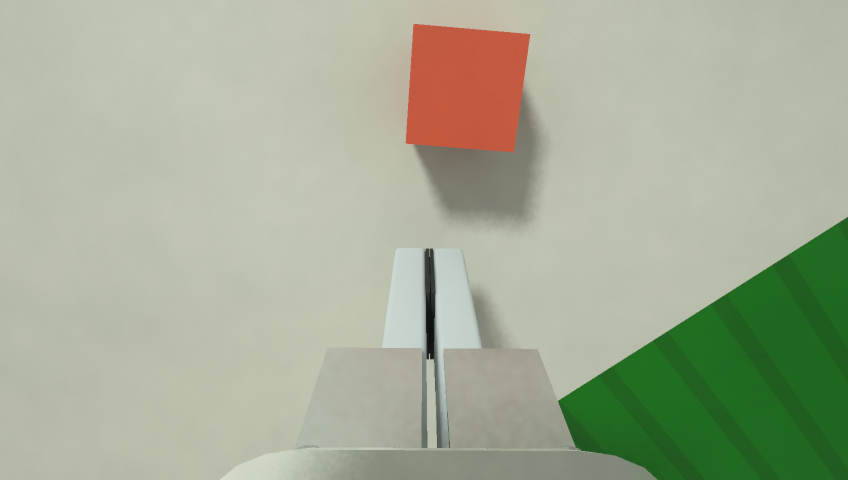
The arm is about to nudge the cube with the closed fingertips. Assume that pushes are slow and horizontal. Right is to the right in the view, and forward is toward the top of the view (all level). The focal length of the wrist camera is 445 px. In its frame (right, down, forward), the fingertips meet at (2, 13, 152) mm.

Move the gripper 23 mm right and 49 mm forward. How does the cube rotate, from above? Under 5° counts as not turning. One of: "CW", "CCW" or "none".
CCW

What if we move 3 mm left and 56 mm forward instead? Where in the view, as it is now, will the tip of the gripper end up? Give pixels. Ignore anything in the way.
(421, 106)

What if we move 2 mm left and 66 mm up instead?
(421, 405)

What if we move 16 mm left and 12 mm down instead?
(384, 265)

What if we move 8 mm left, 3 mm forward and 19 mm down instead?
(408, 251)
